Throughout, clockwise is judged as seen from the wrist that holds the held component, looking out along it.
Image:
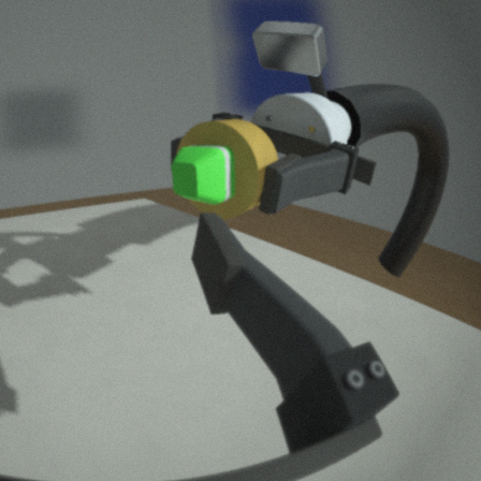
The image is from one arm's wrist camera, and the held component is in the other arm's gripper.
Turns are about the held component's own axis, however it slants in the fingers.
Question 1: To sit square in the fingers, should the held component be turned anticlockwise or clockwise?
anticlockwise
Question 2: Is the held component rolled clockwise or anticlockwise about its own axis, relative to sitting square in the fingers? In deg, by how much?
clockwise, 11.1°
